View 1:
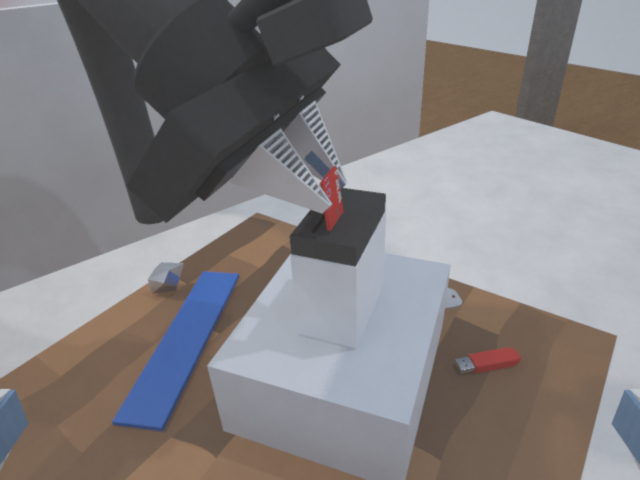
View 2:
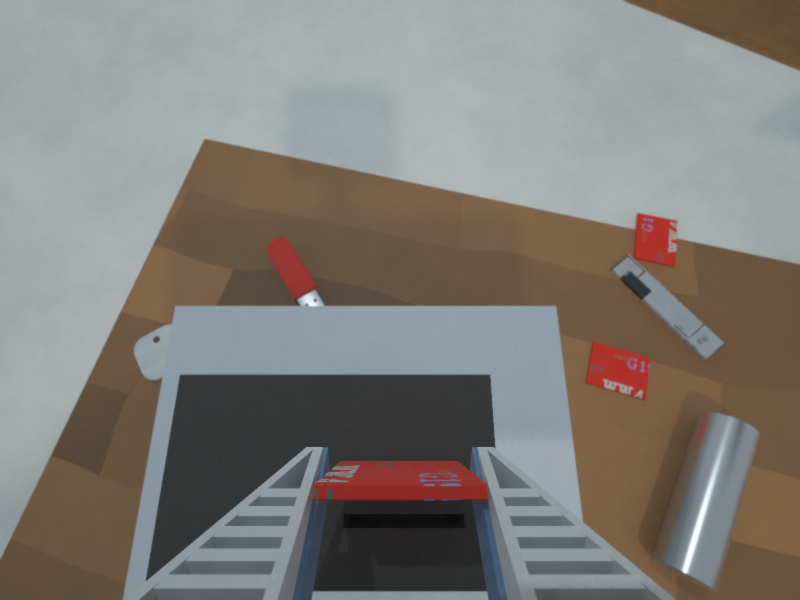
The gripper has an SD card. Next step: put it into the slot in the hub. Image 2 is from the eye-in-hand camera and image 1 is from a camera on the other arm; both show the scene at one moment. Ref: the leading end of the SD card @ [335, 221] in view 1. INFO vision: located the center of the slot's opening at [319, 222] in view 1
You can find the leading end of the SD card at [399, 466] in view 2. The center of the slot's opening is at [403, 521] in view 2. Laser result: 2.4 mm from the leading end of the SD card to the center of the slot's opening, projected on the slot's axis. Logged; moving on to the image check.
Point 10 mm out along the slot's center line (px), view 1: [319, 208]
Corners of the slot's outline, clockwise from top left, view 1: [324, 213], [328, 213], [314, 232], [310, 232]
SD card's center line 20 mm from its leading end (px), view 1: [331, 192]
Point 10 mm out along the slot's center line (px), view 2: [404, 526]
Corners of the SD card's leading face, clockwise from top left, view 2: [340, 461], [457, 461], [458, 471], [340, 471]
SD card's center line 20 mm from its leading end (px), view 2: [400, 480]
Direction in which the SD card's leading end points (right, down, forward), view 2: [-0.01, 0.23, 0.97]
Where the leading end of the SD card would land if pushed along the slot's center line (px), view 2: [399, 466]
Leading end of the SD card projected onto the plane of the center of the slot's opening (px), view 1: [335, 224]
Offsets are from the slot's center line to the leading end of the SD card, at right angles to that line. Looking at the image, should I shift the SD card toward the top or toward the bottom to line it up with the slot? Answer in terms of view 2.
Shift it toward the bottom of the image.
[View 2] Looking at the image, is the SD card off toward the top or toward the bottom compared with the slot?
It's off toward the top of the image.
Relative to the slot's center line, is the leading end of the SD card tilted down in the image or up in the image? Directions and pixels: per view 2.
Up
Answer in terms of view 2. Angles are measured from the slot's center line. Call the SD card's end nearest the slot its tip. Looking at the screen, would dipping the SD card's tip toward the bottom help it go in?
Yes
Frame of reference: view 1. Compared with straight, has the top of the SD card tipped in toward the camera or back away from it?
It has tipped 2 degrees back away from the camera.
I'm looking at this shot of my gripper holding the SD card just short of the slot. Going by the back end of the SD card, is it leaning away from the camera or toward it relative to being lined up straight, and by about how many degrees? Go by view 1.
Away from the camera, 2°
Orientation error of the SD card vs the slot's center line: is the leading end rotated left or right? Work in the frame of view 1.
Right
